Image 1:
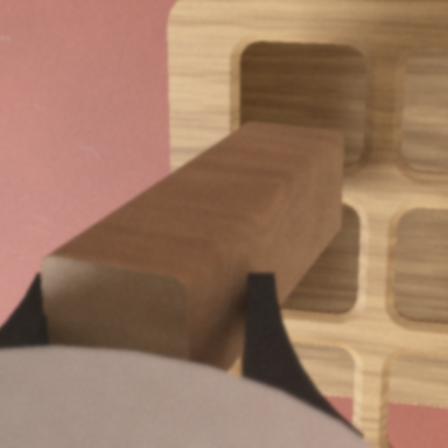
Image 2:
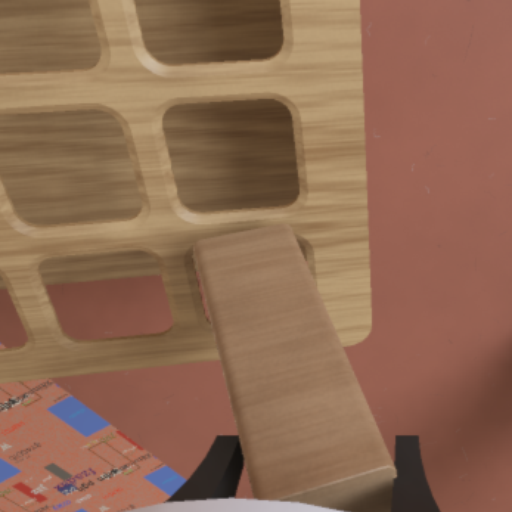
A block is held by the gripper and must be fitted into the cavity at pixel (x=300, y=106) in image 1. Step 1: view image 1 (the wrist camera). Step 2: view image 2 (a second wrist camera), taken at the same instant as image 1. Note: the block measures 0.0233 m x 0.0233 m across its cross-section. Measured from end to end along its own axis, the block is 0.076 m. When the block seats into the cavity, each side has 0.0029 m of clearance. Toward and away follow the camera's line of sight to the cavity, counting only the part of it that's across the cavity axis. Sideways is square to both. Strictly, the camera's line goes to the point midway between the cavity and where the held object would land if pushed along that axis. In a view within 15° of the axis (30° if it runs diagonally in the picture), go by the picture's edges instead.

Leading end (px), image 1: (292, 176)
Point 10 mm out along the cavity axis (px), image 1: (294, 118)
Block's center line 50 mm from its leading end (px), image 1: (193, 267)
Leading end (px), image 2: (248, 270)
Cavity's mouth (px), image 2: (254, 287)
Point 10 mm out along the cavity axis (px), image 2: (254, 311)
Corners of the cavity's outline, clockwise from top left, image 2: (188, 247), (304, 237), (313, 322), (208, 333)
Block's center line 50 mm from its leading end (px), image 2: (297, 416)
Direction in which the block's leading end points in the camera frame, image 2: [-0.35, -0.60, 0.72]
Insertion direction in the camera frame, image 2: [-0.17, -0.63, 0.76]
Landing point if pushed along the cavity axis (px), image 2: (249, 246)
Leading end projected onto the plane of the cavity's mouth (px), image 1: (298, 161)
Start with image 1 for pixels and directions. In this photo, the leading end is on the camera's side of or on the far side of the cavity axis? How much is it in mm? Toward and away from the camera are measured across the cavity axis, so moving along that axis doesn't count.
Far side, 12.3 mm
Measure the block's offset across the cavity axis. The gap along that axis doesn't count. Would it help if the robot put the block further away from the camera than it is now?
No
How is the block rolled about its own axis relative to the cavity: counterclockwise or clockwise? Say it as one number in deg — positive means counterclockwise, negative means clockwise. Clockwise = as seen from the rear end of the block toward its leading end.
0.5
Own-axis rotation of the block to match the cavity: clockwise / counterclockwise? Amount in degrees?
Clockwise, 0.5 deg
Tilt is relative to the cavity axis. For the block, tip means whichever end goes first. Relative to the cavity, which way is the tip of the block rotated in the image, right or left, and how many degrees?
Right, 10.3 degrees
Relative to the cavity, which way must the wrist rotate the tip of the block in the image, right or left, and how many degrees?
Left, 10.3 degrees
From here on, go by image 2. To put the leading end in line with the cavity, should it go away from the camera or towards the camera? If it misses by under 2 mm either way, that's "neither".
Away
